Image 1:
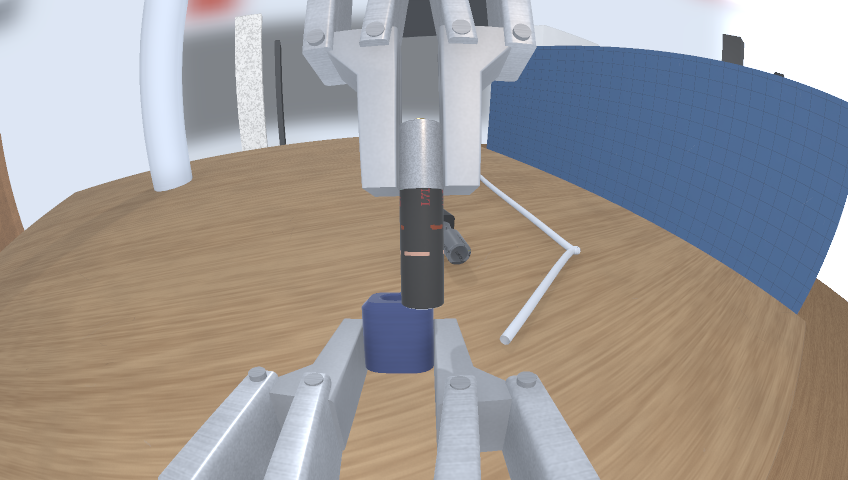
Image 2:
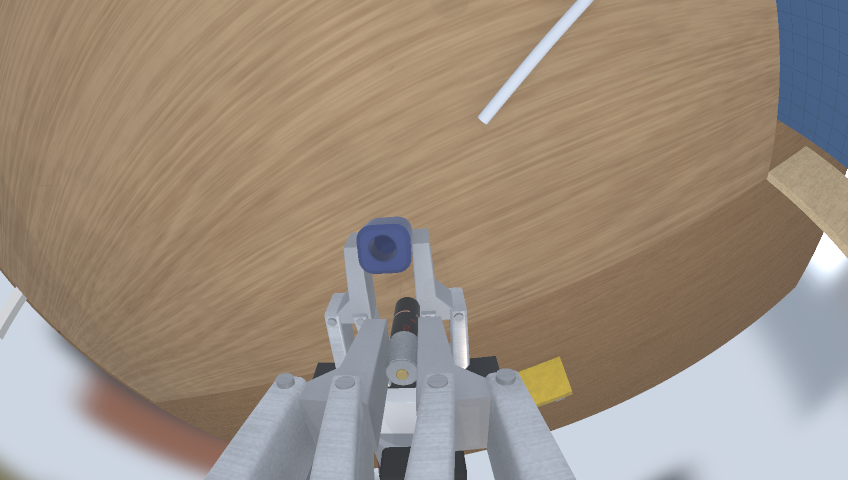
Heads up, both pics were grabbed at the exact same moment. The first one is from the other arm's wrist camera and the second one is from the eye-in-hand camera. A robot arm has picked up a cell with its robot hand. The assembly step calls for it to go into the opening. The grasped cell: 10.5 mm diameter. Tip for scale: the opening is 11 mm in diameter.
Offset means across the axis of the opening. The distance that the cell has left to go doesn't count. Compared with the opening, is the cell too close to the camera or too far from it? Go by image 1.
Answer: Too close

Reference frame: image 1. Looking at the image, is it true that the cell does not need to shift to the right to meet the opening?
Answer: Yes

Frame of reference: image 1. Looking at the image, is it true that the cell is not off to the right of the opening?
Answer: No

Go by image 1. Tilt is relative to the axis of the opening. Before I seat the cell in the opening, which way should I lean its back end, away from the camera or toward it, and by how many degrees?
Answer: Away from the camera, by 2.2 degrees.

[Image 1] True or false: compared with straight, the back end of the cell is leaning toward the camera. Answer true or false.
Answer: true

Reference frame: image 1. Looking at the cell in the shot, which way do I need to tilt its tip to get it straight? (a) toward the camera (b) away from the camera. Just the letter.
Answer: a
